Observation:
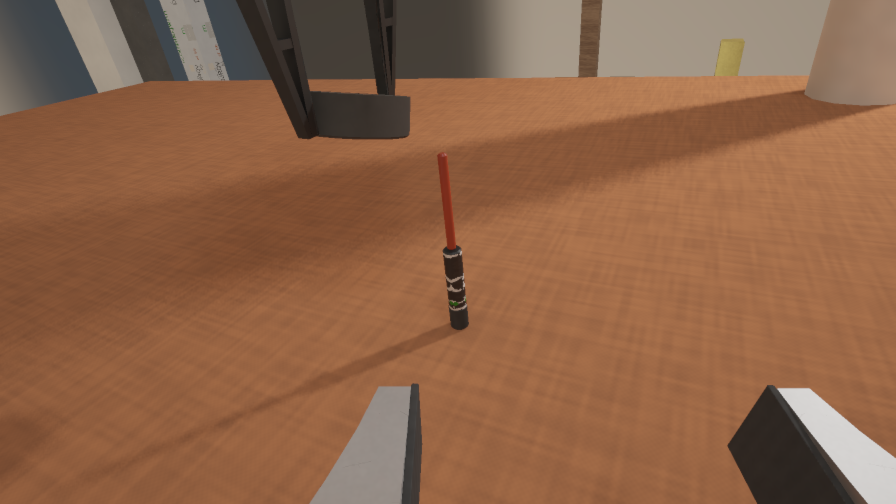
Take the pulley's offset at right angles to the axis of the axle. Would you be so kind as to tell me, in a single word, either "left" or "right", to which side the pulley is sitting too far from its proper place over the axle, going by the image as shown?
left

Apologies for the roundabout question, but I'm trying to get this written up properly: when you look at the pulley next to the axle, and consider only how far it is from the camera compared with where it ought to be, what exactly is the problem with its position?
It's too far from the camera

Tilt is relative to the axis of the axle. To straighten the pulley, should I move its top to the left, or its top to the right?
Top to the left

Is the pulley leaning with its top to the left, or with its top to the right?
Top to the right

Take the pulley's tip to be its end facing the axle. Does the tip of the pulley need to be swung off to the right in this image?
Yes.

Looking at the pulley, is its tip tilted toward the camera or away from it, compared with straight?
toward
